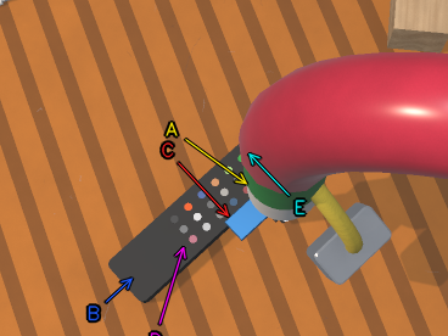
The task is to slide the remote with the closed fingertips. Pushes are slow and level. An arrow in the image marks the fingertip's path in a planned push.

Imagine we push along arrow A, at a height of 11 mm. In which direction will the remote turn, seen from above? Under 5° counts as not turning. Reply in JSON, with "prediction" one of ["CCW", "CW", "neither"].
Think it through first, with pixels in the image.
The push goes from [185, 139] to [246, 183].
In the image, it goes mostly right.
The center of mass is at [201, 215].
The push's line passes above the center of mass.
Pushing right, above the center of mass, turns it clockwise.
Answer: {"prediction": "CW"}
